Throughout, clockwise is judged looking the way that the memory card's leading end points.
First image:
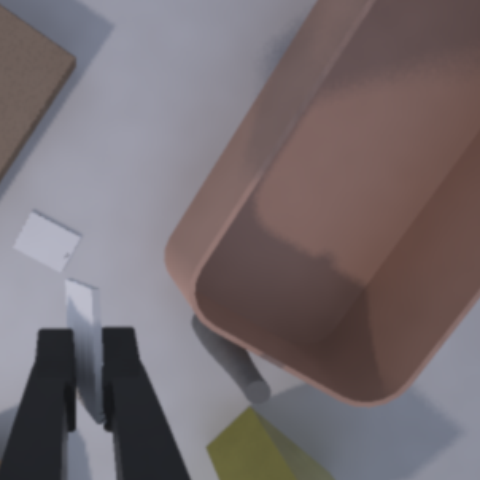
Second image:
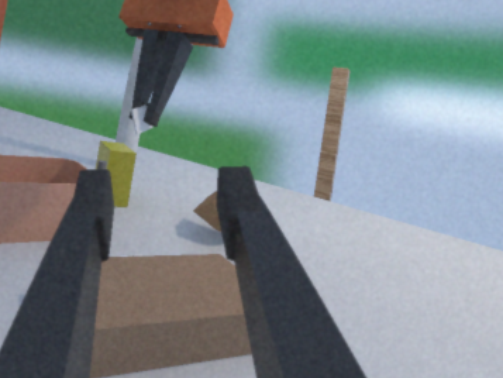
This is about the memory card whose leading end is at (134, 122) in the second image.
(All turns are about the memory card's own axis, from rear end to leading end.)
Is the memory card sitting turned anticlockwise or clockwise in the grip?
clockwise
